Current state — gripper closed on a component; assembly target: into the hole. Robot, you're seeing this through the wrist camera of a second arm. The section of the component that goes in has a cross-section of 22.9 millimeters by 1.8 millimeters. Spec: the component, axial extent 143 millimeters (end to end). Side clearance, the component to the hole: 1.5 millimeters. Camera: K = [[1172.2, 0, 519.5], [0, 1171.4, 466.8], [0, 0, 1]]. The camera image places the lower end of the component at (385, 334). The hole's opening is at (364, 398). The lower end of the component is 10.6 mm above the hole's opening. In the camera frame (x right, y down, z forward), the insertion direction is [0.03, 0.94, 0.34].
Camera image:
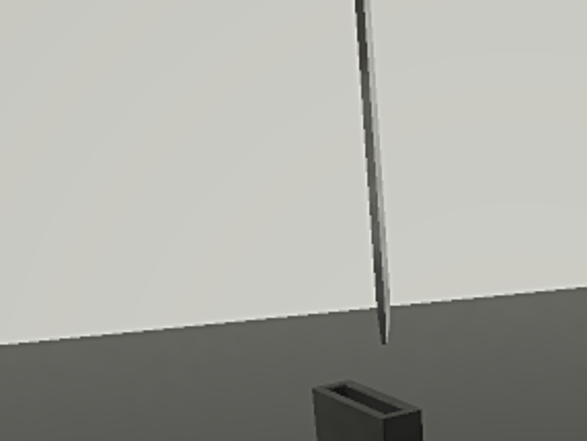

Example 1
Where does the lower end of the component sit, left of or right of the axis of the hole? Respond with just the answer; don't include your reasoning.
Right
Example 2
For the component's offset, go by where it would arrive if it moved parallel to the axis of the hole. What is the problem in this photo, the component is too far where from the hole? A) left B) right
B
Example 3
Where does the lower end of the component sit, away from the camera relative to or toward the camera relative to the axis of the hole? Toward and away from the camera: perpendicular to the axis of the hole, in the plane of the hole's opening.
Away
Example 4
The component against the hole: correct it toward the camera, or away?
toward the camera
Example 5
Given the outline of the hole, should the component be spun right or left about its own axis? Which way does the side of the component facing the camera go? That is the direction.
Right
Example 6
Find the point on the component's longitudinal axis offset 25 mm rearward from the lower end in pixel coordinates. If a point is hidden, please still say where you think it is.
(378, 223)
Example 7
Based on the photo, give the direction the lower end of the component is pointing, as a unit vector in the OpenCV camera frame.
[0.03, 0.94, 0.34]
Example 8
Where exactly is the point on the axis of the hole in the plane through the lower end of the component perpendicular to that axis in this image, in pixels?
(361, 351)
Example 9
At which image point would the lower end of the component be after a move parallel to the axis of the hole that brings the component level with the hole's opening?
(388, 379)
